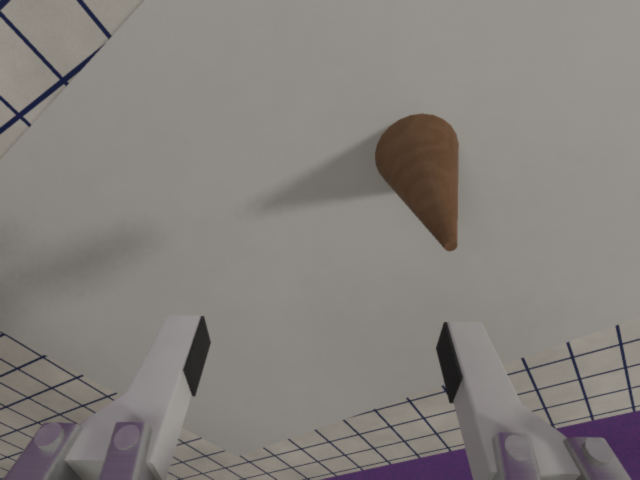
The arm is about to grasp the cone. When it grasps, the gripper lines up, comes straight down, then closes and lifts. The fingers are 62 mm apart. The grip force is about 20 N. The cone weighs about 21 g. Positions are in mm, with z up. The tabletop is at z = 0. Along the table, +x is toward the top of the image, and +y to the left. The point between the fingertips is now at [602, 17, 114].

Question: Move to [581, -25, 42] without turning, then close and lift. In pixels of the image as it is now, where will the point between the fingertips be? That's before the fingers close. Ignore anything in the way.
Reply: [420, 235]

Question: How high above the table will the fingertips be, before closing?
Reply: 42 mm

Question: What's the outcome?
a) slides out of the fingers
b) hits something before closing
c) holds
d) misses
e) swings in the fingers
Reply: d
